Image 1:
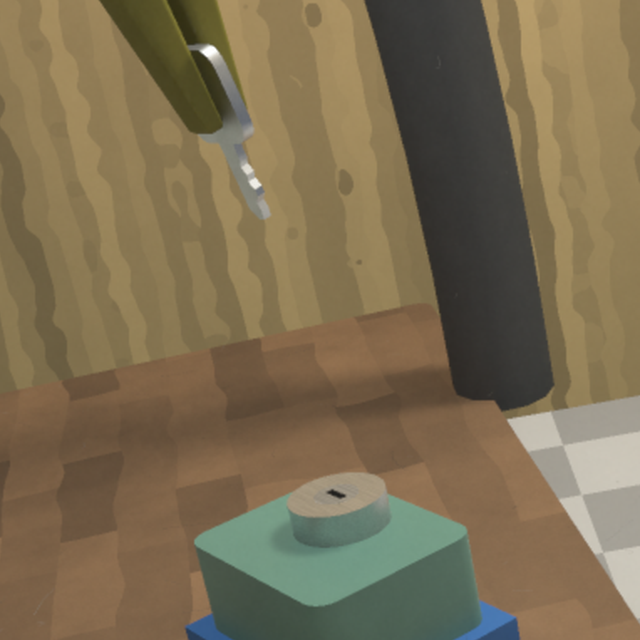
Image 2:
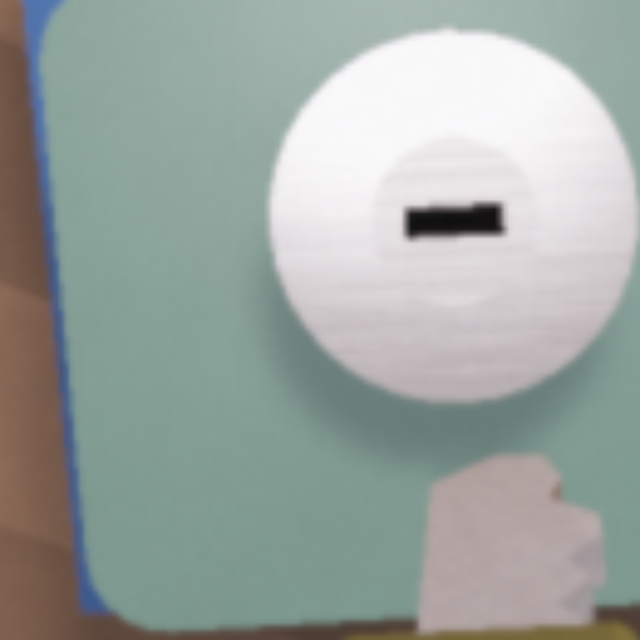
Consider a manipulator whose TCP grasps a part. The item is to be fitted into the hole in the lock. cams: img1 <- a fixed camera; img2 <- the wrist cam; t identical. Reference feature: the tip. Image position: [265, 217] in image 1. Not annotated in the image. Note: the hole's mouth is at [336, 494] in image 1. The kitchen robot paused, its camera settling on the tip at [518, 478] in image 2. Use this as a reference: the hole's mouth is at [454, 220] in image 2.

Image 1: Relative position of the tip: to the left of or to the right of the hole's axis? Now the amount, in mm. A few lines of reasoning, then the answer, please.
Tip at [265, 217], hole at [336, 494]
Gap along the axis ≈ 89.6 mm
Pushed straight in, it lands at [326, 500]
Its miss has a component of 11.2 px to the left
Scale that way ≈ 3.26 px/mm
Offset = 11.2 / 3.26 = 3.4 mm
Answer: 3.4 mm left
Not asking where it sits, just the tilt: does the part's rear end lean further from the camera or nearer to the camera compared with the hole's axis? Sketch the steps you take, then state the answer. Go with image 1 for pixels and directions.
If it were straight, the part would be seen about 76° from end-on
It's seen about 74° from end-on
Its rear end leans 76 - 74 = 2° nearer to the camera, so its tip points further from the camera
Answer: Nearer
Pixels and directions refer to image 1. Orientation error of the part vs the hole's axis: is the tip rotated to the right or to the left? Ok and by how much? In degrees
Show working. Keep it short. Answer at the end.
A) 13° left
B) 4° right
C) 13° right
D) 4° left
Tip at [265, 217]
20 mm back along its center line: [235, 153]
If it were straight, that would be at [250, 147]
The difference has a component of 15.8 px to the left
At about 3.62 px/mm, that's 15.8 / 3.62 = 4.4 mm
Its rear end leans asin(4.4 / 20) = 13° that way, so its tip points to the right
Answer: C
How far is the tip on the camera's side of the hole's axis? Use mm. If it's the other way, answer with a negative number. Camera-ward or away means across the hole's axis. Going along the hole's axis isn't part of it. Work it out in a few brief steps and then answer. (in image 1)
Tip at [265, 217], hole at [336, 494]
Gap along the axis ≈ 89.6 mm
Pushed straight in, it lands at [326, 500]
Its miss has a component of 3.9 px nearer to the camera
Scale that way ≈ 1.32 px/mm
Offset = 3.9 / 1.32 = 3.0 mm
Answer: 3.0
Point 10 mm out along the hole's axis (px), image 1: [330, 465]
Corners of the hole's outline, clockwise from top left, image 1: [324, 492], [332, 489], [347, 495], [340, 499]
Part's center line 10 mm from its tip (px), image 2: [516, 566]
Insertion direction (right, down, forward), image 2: [-0.04, -0.24, 0.97]
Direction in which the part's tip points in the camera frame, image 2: [0.02, -0.44, 0.90]
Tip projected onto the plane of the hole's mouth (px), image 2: [467, 272]
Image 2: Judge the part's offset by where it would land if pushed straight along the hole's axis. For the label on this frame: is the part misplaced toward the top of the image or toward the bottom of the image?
Bottom
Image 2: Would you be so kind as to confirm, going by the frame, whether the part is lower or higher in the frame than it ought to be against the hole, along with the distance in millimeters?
Lower, 4.4 mm
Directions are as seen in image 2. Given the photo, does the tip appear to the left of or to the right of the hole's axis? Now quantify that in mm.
1.1 mm right
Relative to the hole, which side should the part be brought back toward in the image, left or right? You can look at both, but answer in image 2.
Left
